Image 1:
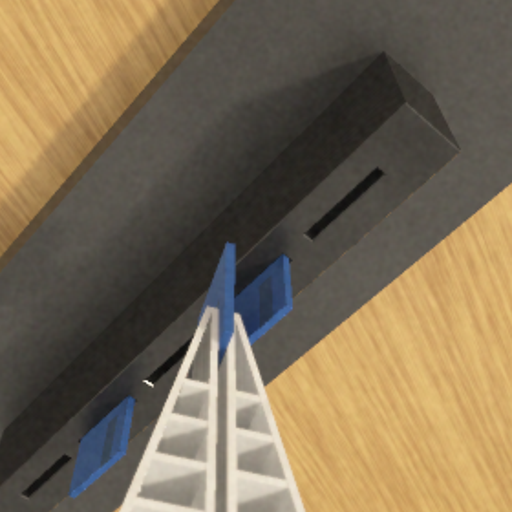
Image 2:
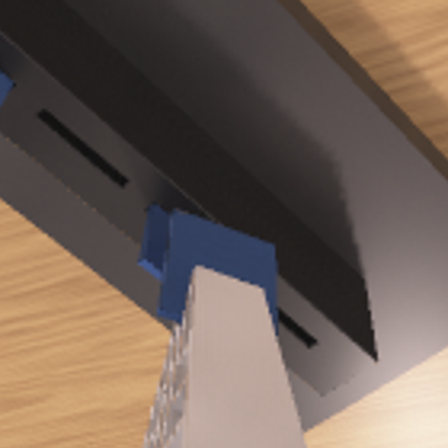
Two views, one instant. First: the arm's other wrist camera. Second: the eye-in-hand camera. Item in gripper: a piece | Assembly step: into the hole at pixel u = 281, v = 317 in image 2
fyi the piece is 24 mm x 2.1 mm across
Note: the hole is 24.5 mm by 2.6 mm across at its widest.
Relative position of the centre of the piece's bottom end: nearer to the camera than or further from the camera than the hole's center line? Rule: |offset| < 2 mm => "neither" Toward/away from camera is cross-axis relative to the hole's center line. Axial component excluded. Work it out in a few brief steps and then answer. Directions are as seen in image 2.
Image 2: leading end at (223, 230), hole at (281, 317)
Image 1: leading end at (216, 282), hole at (343, 205)
Let g be the gap along the axis, d the offset away from image 2's camera, and s the offset to the right in image 2
s ≈ -13.6 mm
In image 2 it looks -19.1 mm out along the axis: 0.67 g + 0.74 d + 0.04 s = -19.1
In image 1 it looks -33.8 mm across the axis (right is positive): 0.99 d + 0.13 s = -33.8
Solving: g = 8.0 mm, d = -32.4 mm
So: nearer
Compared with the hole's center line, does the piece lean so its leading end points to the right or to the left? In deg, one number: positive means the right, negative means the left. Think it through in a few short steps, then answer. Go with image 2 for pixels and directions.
Leading end at (223, 230)
10 mm back along its center line: (222, 258)
If it were straight, that would be at (221, 258)
The difference has a component of 0.3 px to the right
At about 4.8 px/mm, that's 0.3 / 4.8 = 0.1 mm
Its back end leans asin(0.1 / 10) = 1° that way, so its leading end points to the left
So: -1
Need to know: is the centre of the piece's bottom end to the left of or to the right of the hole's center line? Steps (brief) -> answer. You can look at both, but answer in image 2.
Leading end at (223, 230), hole at (281, 317)
Gap along the axis ≈ 7.8 mm
Pushed straight in, it lands at (225, 209)
Its miss has a component of 57.7 px to the left
Scale that way ≈ 4.24 px/mm
Offset = 57.7 / 4.24 = 13.6 mm
So: left
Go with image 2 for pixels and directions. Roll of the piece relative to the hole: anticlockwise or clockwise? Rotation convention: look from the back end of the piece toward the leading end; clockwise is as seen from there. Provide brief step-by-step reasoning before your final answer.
Across its leading end, its midline runs from (172, 211) to (273, 248)
Matched to the hole, that would run from (185, 196) to (260, 262)
So it's rolled about 23° anticlockwise
So: anticlockwise
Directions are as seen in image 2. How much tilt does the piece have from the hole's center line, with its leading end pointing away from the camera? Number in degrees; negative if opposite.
0
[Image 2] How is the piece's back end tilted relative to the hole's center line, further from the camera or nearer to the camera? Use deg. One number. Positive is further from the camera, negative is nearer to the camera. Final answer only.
0
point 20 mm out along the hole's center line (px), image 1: (353, 253)
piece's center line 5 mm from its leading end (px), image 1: (215, 294)
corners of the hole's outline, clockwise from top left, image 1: (304, 234), (376, 168), (384, 175), (312, 240)
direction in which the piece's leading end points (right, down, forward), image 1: [0.00, -0.53, 0.85]
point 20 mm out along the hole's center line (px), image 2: (283, 378)
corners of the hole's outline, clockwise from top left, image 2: (243, 292), (251, 286), (317, 342), (309, 347)
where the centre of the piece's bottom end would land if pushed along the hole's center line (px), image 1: (217, 263)
